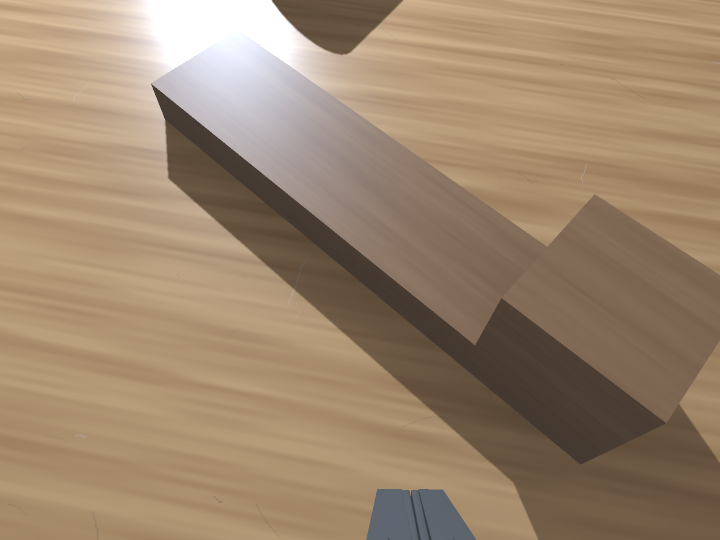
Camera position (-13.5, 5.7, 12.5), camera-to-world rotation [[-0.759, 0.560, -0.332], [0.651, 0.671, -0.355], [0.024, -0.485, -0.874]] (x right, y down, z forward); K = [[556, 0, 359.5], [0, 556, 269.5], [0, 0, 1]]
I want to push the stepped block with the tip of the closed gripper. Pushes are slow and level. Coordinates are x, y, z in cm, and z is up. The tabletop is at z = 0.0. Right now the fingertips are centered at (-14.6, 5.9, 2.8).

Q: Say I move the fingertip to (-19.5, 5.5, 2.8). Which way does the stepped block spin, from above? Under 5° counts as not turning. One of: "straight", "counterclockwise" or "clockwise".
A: counterclockwise

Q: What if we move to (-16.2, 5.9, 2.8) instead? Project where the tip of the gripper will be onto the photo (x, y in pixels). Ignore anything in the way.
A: (478, 470)
